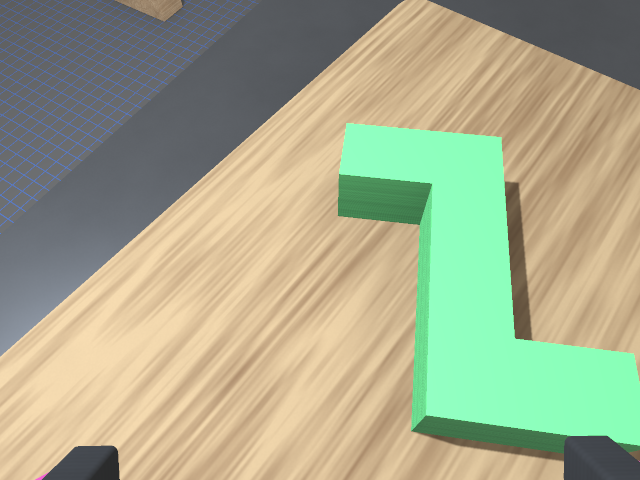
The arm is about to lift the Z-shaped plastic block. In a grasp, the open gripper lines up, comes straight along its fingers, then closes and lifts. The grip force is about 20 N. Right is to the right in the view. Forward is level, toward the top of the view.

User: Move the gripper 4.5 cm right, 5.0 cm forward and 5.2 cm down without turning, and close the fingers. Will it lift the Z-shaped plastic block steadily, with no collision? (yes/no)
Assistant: yes

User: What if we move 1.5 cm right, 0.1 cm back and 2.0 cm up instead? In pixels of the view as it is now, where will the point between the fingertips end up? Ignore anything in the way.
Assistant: (439, 460)

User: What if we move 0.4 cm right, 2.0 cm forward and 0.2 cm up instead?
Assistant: (358, 358)

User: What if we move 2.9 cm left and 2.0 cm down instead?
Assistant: (212, 472)

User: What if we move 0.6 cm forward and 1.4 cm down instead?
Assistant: (338, 443)

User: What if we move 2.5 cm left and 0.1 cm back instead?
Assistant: (215, 470)

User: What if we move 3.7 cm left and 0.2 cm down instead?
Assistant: (155, 465)

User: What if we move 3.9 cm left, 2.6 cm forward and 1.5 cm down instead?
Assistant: (184, 357)

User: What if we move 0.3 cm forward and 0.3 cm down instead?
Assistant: (339, 449)
